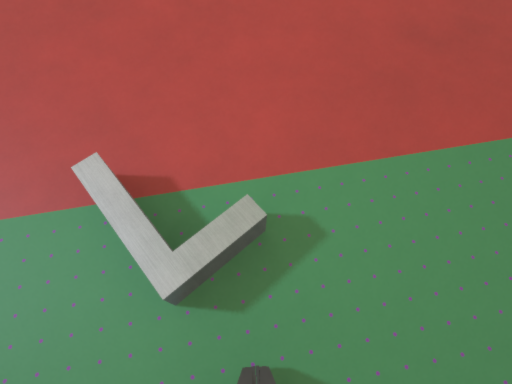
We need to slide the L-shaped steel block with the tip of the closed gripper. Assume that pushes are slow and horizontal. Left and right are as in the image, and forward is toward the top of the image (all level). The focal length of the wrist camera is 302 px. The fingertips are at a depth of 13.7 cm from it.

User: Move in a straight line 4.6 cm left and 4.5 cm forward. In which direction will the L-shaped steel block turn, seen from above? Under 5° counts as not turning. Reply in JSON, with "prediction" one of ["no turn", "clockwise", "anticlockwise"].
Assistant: {"prediction": "clockwise"}

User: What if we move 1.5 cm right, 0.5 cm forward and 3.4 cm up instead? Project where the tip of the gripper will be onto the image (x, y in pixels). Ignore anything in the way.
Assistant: [298, 363]

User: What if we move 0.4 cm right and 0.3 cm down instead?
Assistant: [265, 370]

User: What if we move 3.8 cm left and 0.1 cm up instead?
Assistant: [170, 371]

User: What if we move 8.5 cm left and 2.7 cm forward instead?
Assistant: [83, 307]
